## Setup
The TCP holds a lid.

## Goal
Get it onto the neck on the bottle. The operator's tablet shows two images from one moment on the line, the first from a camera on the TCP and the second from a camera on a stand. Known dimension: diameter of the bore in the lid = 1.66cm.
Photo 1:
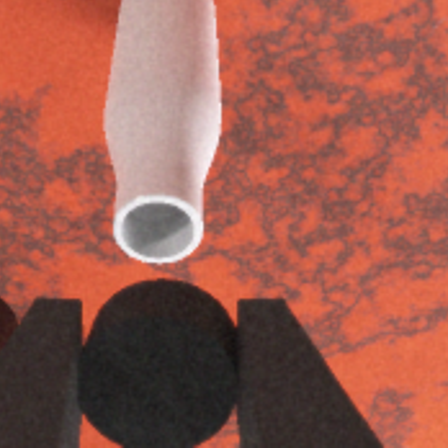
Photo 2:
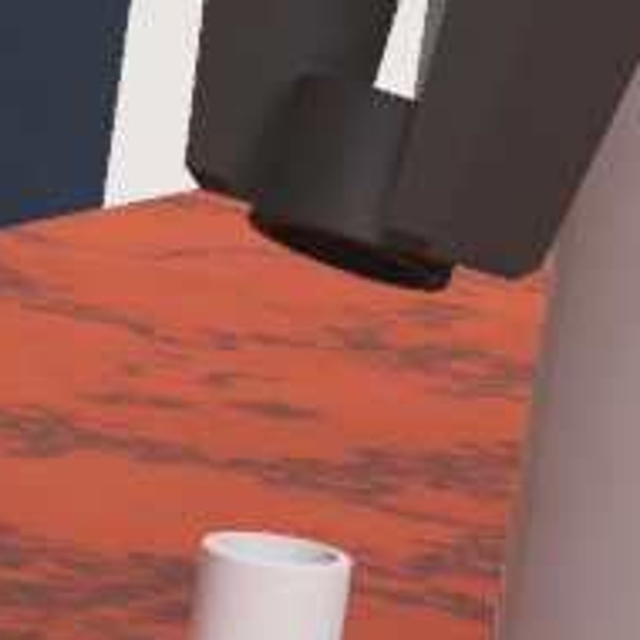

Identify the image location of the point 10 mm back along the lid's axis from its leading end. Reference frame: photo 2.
(380, 158)
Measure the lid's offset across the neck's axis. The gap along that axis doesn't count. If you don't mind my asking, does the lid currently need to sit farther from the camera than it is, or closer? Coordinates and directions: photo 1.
farther
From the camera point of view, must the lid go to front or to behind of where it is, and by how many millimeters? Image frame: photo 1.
To behind, 2.1 mm
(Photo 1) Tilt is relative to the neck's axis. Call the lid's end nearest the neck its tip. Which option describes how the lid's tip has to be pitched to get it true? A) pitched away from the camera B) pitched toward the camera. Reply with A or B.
B
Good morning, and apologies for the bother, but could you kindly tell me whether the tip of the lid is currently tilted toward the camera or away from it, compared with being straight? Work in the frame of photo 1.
Away
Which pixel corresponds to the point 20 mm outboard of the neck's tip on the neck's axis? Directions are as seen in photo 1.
(153, 310)
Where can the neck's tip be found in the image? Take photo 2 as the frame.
(277, 549)
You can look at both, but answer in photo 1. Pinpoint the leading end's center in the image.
(163, 343)
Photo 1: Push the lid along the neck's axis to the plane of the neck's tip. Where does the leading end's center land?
(167, 221)
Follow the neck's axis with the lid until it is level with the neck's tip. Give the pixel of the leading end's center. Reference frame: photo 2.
(303, 552)
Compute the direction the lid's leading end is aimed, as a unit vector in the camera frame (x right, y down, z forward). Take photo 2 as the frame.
[-0.32, 0.94, -0.11]
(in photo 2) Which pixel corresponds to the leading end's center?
(346, 255)
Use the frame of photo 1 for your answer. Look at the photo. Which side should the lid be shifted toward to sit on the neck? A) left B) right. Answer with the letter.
A
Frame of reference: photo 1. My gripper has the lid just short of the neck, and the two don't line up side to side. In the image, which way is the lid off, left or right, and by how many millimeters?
Right, 1.6 mm
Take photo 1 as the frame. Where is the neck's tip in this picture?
(157, 230)
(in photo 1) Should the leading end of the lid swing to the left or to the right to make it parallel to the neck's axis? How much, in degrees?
left, 3 degrees
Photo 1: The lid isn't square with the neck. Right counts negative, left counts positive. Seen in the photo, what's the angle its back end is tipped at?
3°
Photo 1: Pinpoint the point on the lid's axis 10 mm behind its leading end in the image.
(158, 373)
